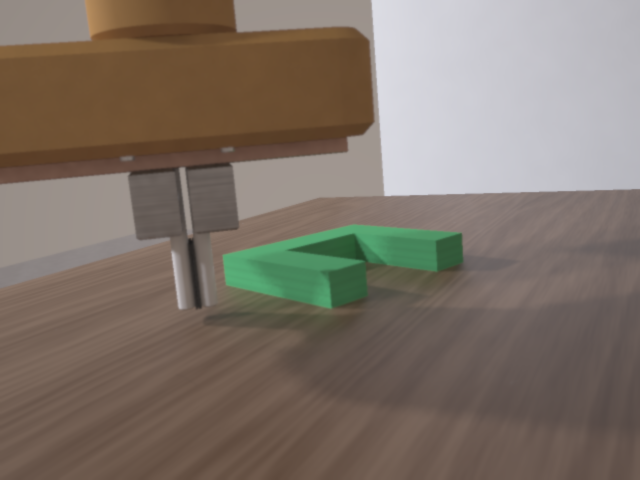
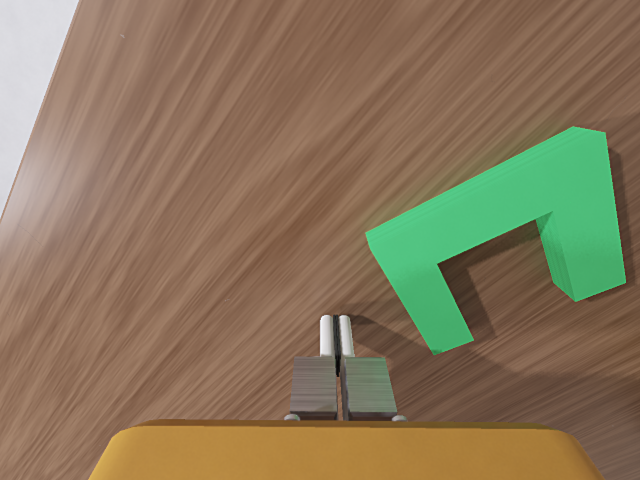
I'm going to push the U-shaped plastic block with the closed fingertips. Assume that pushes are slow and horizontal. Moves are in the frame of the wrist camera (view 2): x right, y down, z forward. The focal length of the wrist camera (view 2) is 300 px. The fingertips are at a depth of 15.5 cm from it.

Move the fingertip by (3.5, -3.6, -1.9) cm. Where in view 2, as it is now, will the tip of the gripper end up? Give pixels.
(414, 257)

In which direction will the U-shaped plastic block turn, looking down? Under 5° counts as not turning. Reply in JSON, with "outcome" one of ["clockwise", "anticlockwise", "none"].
{"outcome": "clockwise"}

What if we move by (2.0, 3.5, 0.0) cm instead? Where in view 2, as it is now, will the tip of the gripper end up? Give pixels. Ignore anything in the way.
(374, 391)

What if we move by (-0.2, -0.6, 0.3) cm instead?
(331, 312)
